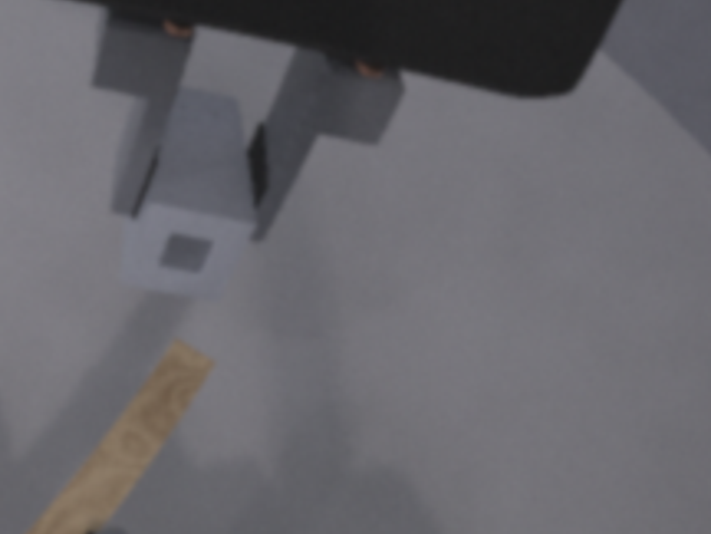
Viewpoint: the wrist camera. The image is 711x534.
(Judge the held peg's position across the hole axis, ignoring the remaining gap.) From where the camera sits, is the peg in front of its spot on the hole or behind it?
in front
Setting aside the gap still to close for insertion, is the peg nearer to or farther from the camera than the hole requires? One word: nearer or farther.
nearer
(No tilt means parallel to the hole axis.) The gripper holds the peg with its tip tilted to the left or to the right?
The tip is tilted to the right.
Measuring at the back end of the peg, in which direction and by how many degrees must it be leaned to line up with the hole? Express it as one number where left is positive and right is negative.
-27°
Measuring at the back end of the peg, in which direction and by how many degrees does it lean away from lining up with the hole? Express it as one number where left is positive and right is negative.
+27°
